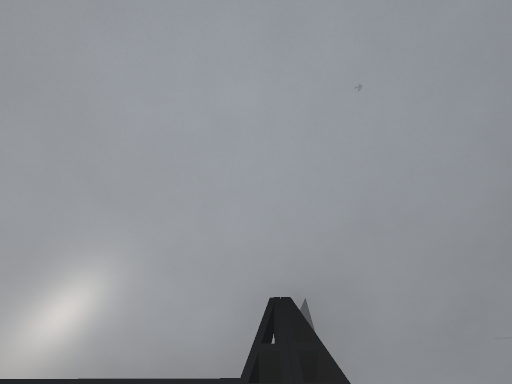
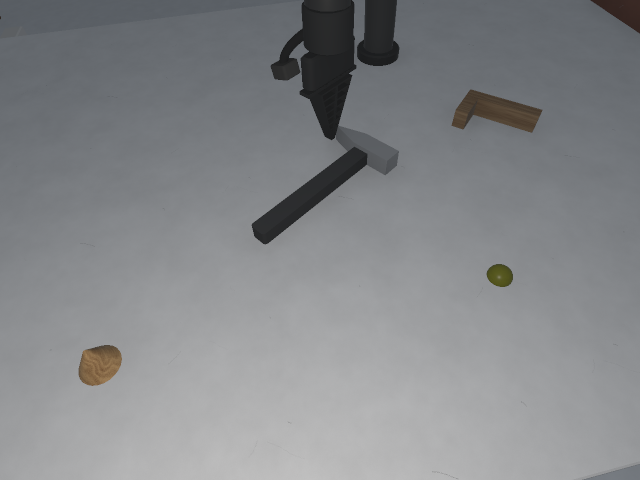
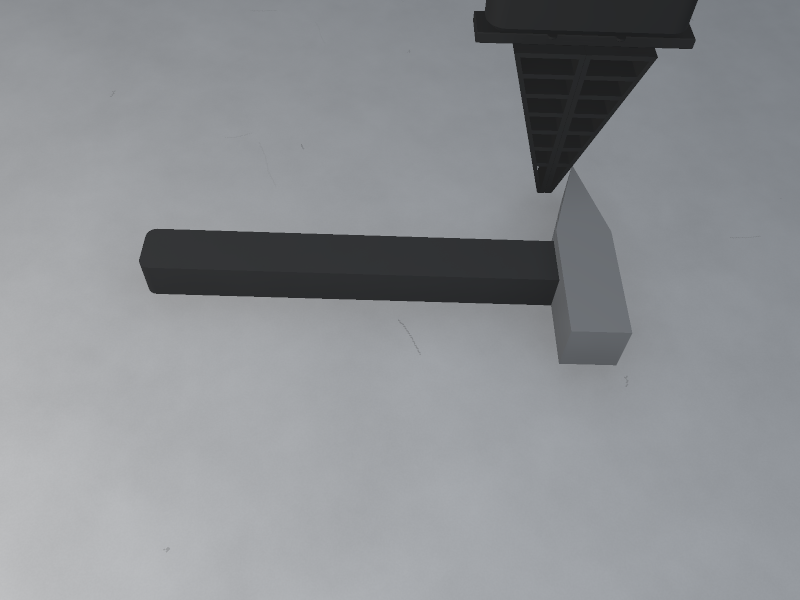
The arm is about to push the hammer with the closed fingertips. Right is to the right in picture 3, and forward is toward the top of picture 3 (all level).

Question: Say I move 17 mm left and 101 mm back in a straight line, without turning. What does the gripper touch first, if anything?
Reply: The hammer
